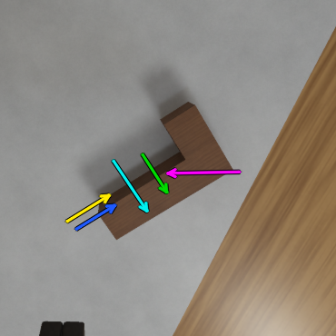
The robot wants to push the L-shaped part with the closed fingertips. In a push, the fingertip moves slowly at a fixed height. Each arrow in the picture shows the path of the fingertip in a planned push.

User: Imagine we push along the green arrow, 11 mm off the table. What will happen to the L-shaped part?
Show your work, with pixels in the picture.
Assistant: The push goes from (142, 154) to (166, 192).
In the picture, it goes mostly down.
The center of mass is at (168, 173).
The push's line passes left of the center of mass.
Pushing down, left of the center of mass, turns it counterclockwise.
Answer: It slides, and turns counterclockwise by about 25° (seen from above).
